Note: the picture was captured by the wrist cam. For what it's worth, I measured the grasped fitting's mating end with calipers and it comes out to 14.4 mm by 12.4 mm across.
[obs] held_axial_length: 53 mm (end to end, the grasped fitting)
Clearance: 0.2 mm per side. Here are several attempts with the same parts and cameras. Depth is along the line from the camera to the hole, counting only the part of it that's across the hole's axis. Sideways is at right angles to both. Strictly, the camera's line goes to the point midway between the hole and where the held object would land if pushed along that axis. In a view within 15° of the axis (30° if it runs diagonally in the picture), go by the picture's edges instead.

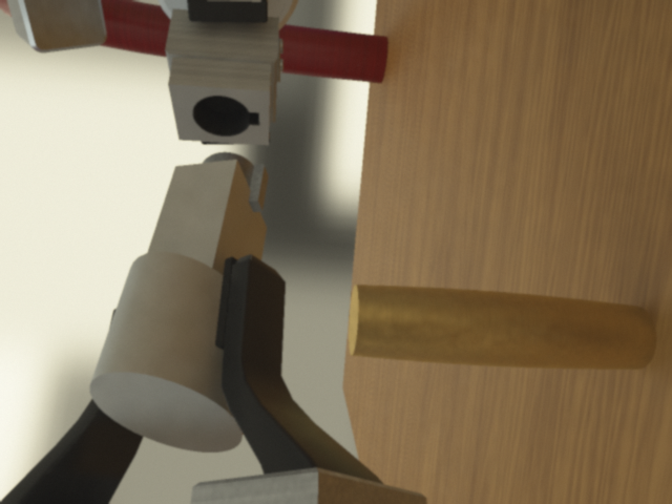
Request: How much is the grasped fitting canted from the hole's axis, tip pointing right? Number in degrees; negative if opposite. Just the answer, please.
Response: 6

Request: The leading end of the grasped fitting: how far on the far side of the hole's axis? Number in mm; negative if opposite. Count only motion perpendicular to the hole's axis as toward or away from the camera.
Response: -2.7
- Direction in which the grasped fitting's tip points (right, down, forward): [0.05, -0.79, 0.61]

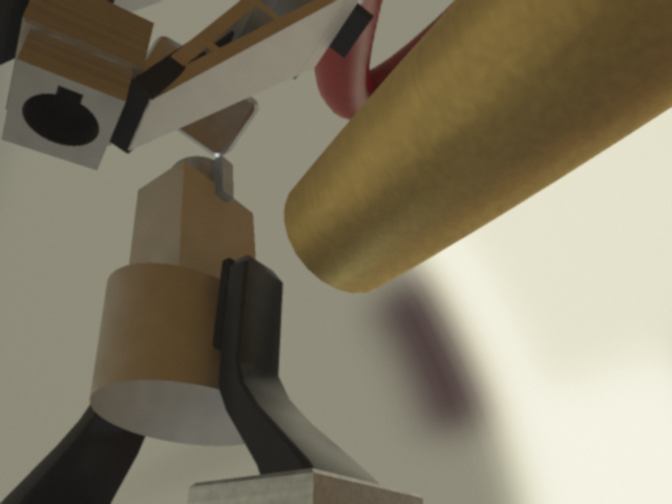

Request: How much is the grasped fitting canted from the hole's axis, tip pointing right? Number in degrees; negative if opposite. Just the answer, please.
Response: -3

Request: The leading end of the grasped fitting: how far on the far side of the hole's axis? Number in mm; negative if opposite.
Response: 4.7
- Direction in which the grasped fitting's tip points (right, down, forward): [-0.14, -0.78, 0.61]
